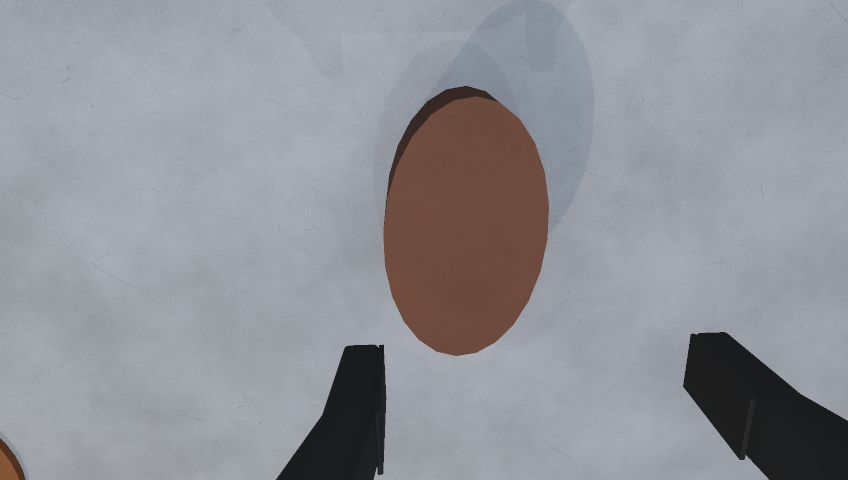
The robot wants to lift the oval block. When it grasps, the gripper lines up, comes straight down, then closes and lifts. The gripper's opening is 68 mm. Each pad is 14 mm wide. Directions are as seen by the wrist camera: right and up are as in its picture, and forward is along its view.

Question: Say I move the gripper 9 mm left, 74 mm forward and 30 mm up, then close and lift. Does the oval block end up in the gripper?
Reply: No.
